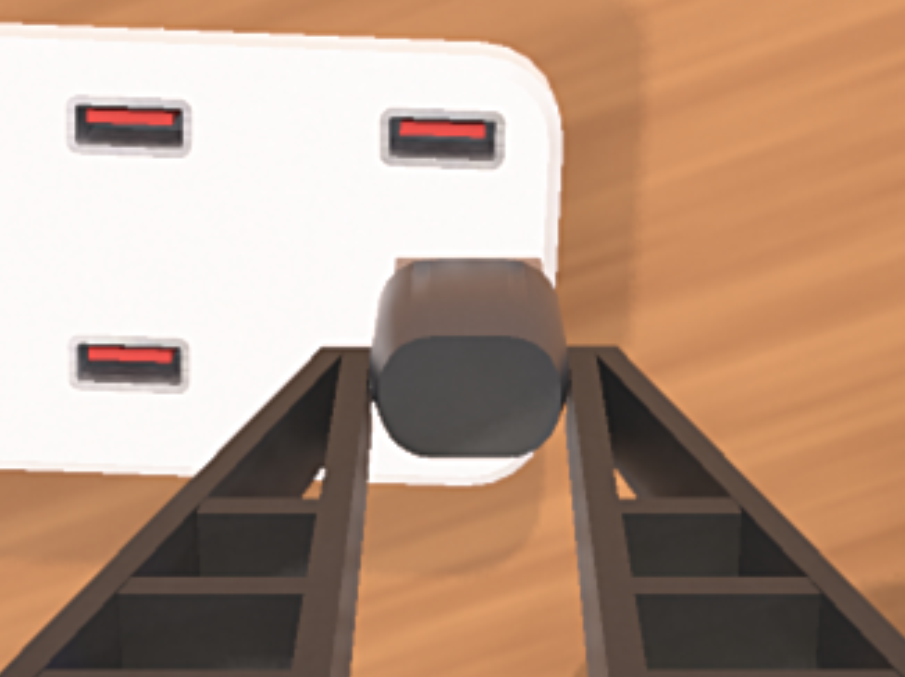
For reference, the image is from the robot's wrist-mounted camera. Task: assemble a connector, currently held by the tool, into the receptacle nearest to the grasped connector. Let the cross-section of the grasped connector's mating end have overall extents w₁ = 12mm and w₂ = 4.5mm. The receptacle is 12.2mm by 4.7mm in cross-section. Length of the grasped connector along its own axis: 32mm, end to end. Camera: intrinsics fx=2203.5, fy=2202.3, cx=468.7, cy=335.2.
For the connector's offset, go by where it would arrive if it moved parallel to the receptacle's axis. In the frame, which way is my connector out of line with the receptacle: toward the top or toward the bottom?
top
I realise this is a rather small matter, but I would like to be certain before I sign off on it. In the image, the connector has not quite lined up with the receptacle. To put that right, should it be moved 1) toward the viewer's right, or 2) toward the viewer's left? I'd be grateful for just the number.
2
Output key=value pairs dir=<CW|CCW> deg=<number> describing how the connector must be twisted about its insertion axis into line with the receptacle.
dir=CW deg=2.3
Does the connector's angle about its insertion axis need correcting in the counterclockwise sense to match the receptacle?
No.
